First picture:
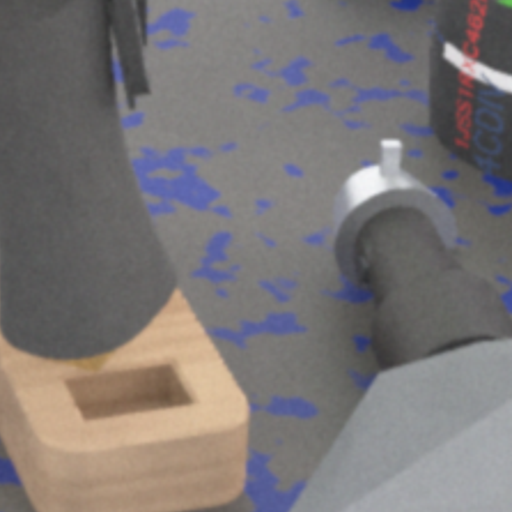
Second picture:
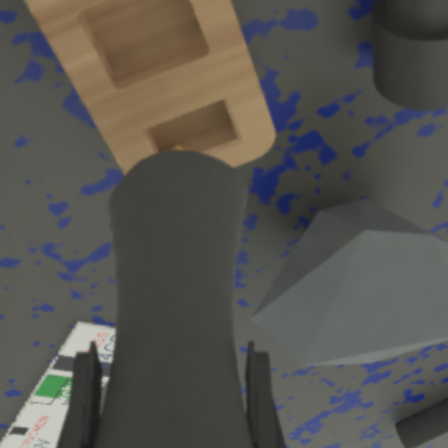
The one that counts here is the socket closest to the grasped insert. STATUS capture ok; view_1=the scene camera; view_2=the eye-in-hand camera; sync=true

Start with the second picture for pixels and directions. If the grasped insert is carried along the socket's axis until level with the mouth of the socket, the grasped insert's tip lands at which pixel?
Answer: [168, 144]
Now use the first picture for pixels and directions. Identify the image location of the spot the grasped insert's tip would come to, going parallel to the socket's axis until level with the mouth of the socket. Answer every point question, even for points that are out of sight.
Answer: [94, 391]
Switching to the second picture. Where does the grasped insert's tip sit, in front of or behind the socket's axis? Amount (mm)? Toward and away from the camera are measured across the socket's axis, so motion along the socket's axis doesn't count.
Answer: 0 mm
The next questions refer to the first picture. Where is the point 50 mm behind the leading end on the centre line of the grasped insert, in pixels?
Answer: [35, 71]
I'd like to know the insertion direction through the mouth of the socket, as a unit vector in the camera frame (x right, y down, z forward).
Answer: [0.02, 0.86, 0.51]
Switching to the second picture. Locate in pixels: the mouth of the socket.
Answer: [192, 136]
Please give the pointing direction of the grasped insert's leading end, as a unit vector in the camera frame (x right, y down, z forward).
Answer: [0.00, -0.86, 0.51]
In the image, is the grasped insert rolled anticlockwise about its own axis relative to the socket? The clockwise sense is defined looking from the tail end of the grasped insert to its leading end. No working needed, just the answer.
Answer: Yes
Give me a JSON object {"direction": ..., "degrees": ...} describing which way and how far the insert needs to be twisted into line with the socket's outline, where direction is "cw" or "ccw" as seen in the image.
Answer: {"direction": "cw", "degrees": 41}
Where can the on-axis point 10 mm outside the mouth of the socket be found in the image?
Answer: [202, 166]
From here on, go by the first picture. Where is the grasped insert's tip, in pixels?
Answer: [96, 337]
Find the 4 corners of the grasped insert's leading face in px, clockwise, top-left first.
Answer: [96, 303], [146, 315], [96, 372], [46, 360]
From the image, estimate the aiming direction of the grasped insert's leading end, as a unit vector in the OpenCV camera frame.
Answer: [0.23, 0.81, 0.54]
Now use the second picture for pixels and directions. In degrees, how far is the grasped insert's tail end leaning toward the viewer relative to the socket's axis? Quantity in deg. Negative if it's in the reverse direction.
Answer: -1
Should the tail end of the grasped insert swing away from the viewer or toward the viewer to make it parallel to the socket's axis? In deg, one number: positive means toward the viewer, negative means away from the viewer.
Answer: +1
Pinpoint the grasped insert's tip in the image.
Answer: [177, 175]
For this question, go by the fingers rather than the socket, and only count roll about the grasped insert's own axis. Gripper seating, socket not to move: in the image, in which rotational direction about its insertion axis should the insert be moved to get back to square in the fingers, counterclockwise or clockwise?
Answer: Counterclockwise
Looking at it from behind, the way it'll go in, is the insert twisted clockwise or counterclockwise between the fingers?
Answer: clockwise
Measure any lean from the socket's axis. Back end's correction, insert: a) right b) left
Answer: a
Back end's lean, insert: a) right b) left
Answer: b
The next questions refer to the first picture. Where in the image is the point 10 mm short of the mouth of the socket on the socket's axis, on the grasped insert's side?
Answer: [130, 335]
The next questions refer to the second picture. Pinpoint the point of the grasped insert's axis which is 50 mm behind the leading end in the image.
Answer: [172, 390]
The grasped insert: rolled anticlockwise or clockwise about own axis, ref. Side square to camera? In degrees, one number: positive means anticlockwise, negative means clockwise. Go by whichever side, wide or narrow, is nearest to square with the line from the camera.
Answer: -29
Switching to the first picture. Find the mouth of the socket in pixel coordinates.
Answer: [128, 388]
